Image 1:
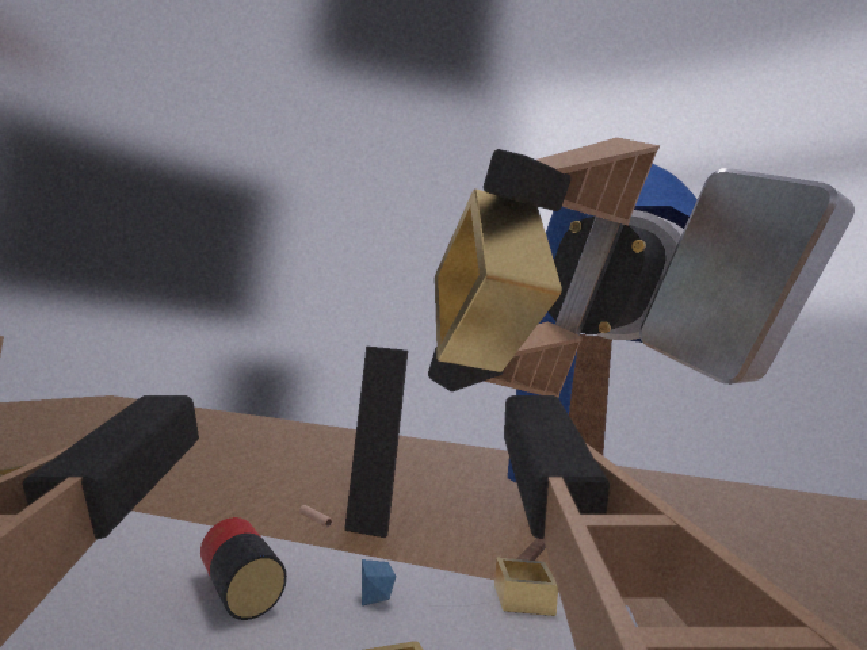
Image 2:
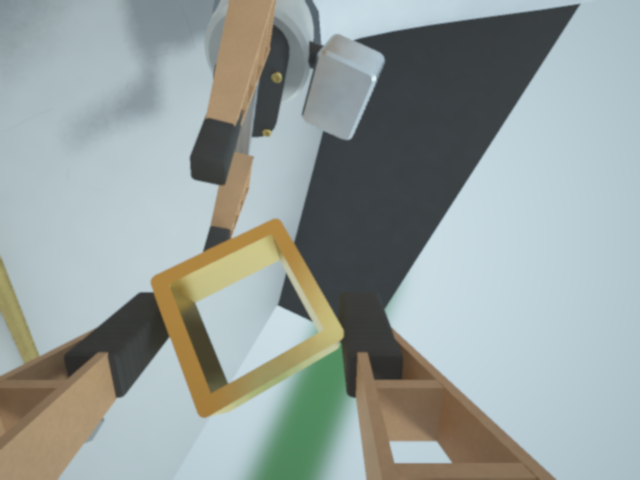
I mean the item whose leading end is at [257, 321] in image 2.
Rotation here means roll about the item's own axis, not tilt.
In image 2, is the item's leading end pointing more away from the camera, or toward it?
away
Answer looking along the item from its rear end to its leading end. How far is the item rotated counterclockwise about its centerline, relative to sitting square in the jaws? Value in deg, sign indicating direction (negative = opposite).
29
